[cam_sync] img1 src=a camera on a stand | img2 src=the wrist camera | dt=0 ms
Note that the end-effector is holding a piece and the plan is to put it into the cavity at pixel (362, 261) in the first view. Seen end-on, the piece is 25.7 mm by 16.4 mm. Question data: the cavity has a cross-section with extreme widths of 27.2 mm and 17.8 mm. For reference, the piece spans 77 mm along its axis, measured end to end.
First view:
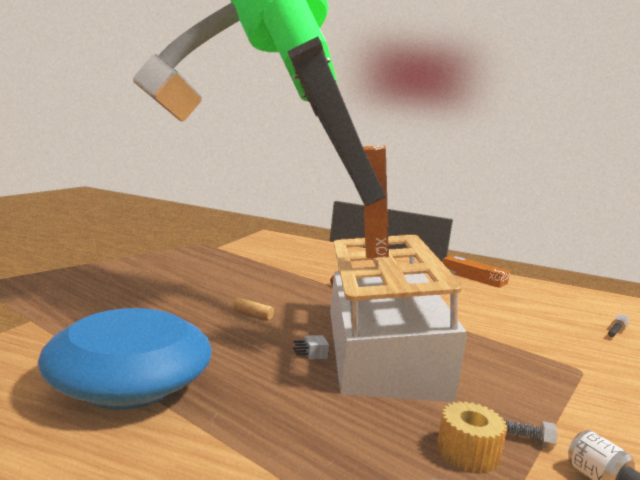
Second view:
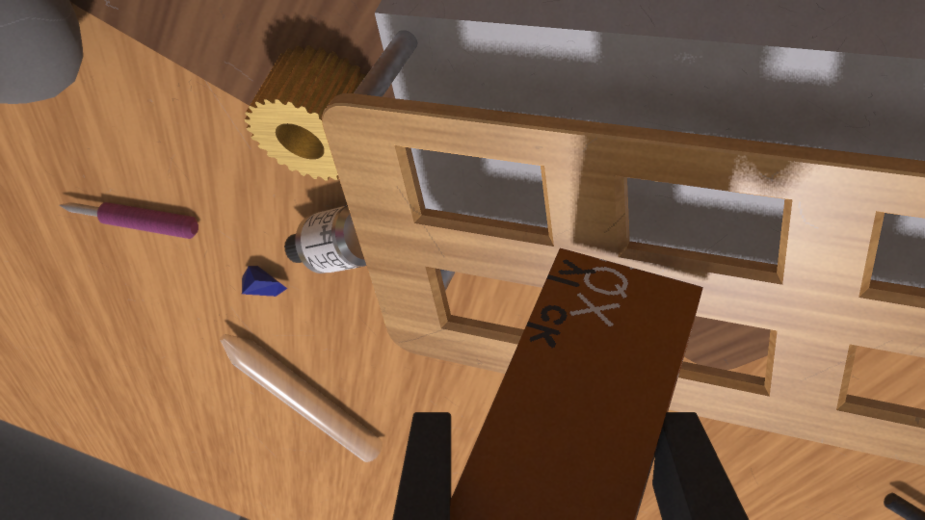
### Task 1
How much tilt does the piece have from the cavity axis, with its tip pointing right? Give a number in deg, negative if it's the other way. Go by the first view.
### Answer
0
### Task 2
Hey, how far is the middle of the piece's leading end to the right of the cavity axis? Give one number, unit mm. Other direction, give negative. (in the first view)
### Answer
+11.1
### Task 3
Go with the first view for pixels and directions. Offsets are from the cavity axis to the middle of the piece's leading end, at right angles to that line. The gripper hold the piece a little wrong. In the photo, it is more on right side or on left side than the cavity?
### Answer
Right side
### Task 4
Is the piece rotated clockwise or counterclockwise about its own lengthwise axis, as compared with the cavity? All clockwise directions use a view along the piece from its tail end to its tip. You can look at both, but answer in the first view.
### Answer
clockwise
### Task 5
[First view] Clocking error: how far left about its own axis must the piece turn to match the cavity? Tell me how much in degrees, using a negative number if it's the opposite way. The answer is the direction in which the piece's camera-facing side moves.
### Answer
-9
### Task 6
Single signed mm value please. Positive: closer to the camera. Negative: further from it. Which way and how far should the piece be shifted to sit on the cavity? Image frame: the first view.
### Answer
-9.9
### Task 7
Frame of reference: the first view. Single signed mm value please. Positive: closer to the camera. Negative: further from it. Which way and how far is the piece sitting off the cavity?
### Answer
9.9
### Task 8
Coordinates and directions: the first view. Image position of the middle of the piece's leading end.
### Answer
(377, 253)
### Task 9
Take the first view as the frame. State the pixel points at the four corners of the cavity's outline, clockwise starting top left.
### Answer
(349, 257), (372, 255), (377, 265), (352, 267)
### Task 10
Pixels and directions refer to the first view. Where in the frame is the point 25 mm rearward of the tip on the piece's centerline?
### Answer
(376, 219)
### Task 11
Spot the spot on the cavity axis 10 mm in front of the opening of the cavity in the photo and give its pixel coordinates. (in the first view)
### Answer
(362, 248)
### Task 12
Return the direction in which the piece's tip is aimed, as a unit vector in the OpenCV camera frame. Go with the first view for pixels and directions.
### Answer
[0.06, 0.97, 0.24]
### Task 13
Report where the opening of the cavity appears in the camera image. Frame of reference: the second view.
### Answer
(699, 230)
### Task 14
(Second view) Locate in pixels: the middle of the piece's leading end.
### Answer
(626, 293)
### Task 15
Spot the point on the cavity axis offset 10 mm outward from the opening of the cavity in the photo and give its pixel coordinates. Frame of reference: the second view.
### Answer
(686, 270)
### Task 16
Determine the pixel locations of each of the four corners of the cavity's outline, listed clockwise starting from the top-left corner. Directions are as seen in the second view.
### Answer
(621, 182), (783, 204), (775, 278), (625, 253)
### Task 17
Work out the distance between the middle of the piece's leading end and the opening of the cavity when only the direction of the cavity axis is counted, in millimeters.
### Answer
8.8
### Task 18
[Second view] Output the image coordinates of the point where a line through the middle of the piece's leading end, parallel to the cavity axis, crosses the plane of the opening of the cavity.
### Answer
(638, 259)
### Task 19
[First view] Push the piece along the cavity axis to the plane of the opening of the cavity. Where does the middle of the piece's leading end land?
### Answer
(378, 264)
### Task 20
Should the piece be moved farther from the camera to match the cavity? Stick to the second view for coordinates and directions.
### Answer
No
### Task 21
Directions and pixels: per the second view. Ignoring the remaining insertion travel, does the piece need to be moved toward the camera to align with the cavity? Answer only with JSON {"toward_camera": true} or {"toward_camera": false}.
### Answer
{"toward_camera": true}
